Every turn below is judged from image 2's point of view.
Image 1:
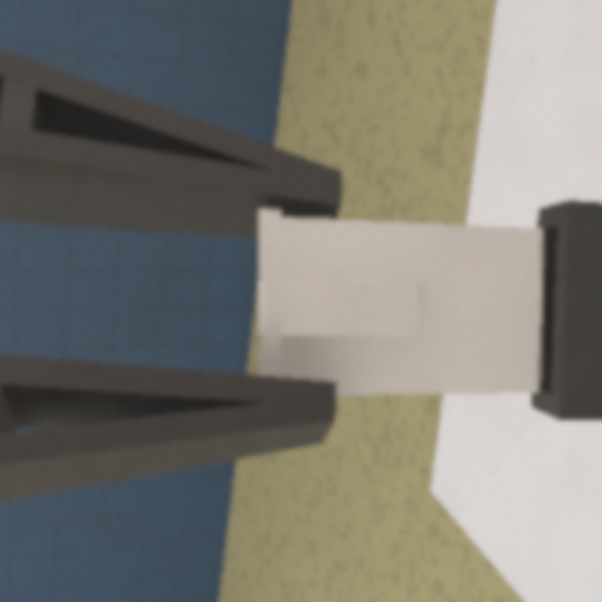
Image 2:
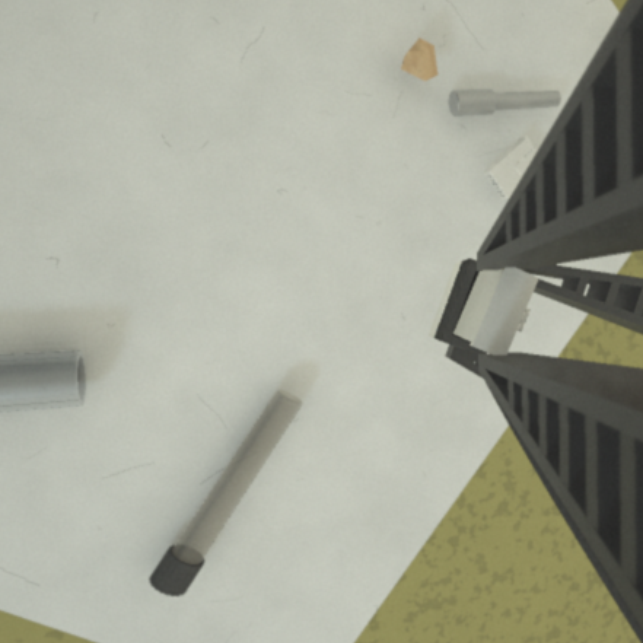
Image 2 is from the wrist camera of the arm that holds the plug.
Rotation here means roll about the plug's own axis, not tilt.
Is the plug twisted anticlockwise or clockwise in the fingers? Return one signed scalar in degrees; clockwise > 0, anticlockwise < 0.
24

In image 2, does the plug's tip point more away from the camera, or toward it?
Away
